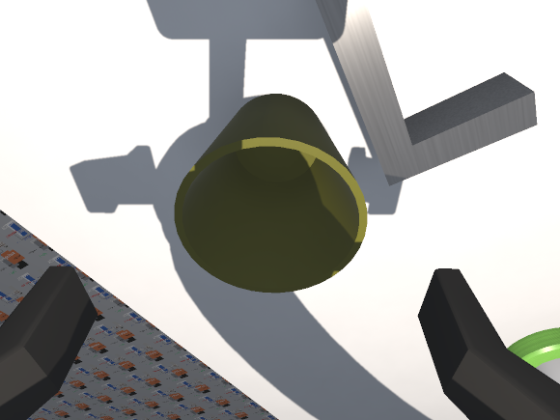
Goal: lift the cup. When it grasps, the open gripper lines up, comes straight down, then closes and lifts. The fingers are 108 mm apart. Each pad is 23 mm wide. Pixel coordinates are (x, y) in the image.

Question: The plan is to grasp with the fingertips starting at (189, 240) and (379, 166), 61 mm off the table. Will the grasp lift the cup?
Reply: Yes
